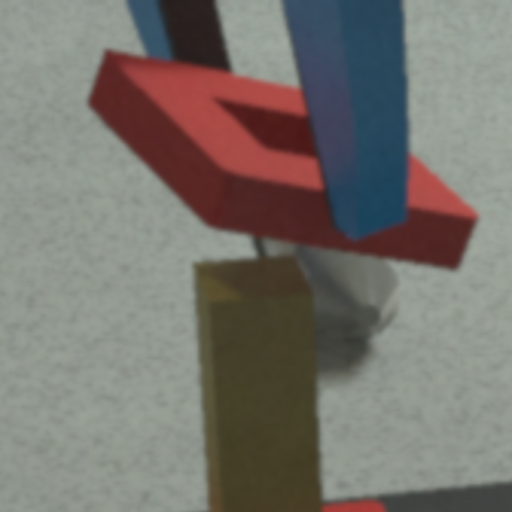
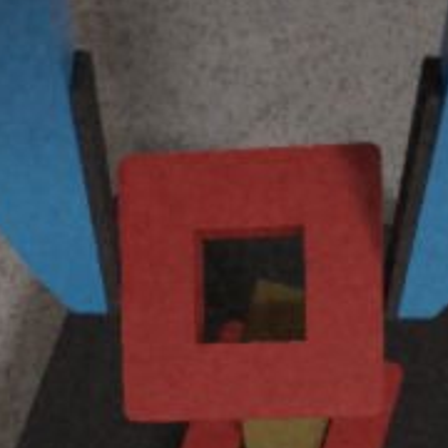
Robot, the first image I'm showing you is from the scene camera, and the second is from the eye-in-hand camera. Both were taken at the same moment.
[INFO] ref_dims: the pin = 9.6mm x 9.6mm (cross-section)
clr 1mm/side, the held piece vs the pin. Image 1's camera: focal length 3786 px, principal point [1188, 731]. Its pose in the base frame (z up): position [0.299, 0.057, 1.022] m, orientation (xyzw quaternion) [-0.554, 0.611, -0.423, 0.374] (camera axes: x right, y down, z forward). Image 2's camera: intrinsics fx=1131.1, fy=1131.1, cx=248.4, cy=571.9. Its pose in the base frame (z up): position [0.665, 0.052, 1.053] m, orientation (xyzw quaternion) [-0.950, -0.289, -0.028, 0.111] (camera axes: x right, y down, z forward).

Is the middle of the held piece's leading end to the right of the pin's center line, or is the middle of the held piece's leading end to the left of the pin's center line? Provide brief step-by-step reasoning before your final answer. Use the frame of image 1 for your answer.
Leading end at [272, 188], pin at [252, 277]
Gap along the axis ≈ 9.8 mm
Pushed straight on, it lands at [278, 287]
Its miss has a component of 25.0 px right
Scale that way ≈ 11.02 px/mm
Offset = 25.0 / 11.02 = 2.3 mm
=> Right
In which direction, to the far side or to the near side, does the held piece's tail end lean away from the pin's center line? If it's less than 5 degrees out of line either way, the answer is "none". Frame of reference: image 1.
none
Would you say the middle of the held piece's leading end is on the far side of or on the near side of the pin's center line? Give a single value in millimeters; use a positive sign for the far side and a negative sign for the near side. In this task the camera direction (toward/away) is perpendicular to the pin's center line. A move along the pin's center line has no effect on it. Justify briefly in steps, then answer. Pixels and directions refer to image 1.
Image 1: leading end at [272, 188], pin at [252, 277]
Image 2: leading end at [256, 292], pin at [286, 325]
Let g be the gap along the axis, d the offset away from image 1's camera, and s the offset to the right in image 1
s ≈ 2.3 mm
In image 1 it looks 8.1 mm out along the axis: 0.92 g + 0.4 d = 8.1
In image 2 it looks -3.1 mm across the axis (right is positive): 0.9 d - 0.44 s = -3.1
Solving: g = 9.8 mm, d = -2.3 mm
=> -2.3
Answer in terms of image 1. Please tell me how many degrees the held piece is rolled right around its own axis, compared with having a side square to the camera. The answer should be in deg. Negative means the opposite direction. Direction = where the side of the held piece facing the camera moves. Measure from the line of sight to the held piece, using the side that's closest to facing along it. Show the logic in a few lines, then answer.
Across its leading end, its midline runs from [142, 164] to [396, 211]
Square to the camera, that would run from [129, 134] to [413, 241]
So it's rolled about 33° right
=> 33
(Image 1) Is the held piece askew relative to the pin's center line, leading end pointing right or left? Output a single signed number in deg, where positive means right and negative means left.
-21
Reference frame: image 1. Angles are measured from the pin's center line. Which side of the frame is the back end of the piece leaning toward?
Right
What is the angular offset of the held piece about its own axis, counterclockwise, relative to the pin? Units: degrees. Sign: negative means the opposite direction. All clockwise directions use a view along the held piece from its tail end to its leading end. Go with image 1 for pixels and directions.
16
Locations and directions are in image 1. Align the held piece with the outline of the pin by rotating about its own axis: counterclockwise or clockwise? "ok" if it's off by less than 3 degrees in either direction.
Clockwise
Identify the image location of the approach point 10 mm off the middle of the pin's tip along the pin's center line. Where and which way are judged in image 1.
[247, 177]
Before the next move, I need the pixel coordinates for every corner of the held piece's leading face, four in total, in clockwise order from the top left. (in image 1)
[80, 102], [332, 151], [464, 274], [206, 230]
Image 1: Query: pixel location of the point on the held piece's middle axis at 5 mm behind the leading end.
[290, 139]
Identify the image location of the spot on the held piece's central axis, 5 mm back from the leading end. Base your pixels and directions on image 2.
[250, 286]
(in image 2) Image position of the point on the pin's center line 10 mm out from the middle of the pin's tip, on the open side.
[285, 282]
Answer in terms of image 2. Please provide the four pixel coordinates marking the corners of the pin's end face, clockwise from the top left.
[259, 278], [338, 299], [314, 372], [234, 351]
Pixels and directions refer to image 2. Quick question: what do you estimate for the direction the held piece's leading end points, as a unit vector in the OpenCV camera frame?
[0.14, -0.12, 0.98]
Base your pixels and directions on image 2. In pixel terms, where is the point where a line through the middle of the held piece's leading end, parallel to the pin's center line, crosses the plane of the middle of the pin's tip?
[259, 333]
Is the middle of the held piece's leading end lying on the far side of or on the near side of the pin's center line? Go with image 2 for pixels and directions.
Near side
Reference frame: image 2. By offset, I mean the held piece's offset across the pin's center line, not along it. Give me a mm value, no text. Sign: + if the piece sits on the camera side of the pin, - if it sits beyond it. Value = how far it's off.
0.9
